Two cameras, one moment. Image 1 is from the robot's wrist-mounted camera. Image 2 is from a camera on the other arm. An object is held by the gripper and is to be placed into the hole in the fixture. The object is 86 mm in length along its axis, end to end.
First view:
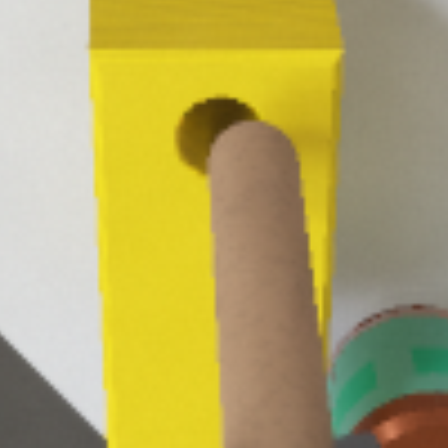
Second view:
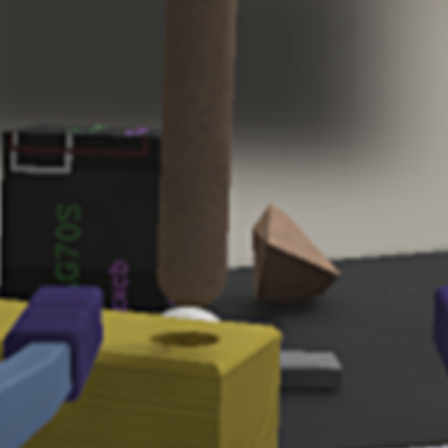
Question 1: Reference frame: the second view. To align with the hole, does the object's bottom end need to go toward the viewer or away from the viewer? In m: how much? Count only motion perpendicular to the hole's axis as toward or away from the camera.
0.0042 m away
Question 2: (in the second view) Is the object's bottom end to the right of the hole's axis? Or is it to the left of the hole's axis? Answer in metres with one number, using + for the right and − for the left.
0.0010
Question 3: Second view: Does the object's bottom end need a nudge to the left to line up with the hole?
Yes
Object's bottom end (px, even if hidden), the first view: (251, 145)
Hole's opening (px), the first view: (221, 139)
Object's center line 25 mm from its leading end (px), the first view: (261, 248)
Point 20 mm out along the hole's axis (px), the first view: (227, 217)
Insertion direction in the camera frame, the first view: [-0.09, -0.66, 0.75]
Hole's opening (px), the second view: (184, 338)
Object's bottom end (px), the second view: (191, 307)
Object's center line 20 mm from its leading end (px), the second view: (195, 185)
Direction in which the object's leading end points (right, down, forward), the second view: [-0.03, 1.00, 0.03]
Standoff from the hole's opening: 0.0061 m
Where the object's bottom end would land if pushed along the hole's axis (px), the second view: (190, 344)
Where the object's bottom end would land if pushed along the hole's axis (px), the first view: (249, 122)
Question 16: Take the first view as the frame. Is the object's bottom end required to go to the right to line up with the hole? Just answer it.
No
